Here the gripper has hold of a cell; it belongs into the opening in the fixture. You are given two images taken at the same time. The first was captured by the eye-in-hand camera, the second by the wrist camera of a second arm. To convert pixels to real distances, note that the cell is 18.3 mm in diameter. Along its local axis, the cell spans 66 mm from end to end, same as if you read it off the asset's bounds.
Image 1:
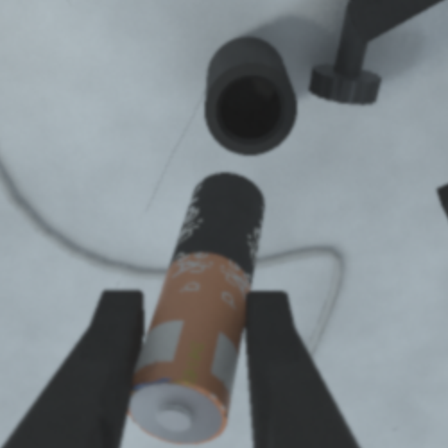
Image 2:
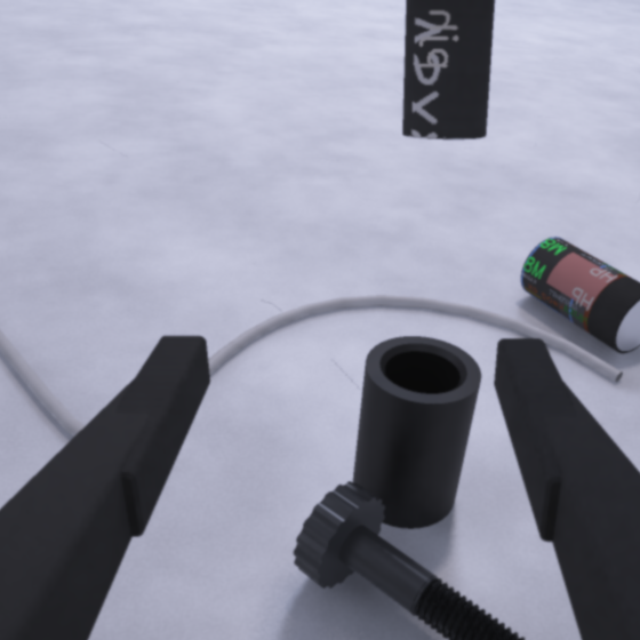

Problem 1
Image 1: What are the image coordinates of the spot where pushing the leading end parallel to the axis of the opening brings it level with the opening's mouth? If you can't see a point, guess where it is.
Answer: (226, 133)
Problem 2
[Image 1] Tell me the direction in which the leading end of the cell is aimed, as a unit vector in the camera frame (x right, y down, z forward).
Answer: [0.17, -0.67, 0.73]
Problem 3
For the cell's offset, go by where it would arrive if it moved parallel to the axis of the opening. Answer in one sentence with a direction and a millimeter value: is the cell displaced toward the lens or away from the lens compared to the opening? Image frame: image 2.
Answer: It is displaced 9.8 mm away from the lens.
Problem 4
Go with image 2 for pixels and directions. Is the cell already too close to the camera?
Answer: No
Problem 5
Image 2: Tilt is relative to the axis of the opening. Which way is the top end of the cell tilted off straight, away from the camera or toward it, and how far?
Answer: Away from the camera, 13 degrees
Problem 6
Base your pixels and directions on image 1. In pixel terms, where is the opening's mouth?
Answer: (250, 111)
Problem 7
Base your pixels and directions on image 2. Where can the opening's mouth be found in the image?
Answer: (423, 367)
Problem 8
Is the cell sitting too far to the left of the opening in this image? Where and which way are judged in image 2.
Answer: Yes
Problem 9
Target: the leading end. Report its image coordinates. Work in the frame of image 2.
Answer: (444, 136)
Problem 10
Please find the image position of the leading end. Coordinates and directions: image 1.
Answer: (228, 203)
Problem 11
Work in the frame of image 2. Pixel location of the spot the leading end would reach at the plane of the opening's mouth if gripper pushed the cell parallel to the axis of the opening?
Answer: (413, 344)
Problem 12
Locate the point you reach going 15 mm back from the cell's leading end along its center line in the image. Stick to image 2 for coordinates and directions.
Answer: (447, 63)
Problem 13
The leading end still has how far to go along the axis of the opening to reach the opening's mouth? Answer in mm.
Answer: 54.3 mm
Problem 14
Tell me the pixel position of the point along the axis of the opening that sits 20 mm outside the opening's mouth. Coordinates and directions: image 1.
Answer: (253, 131)
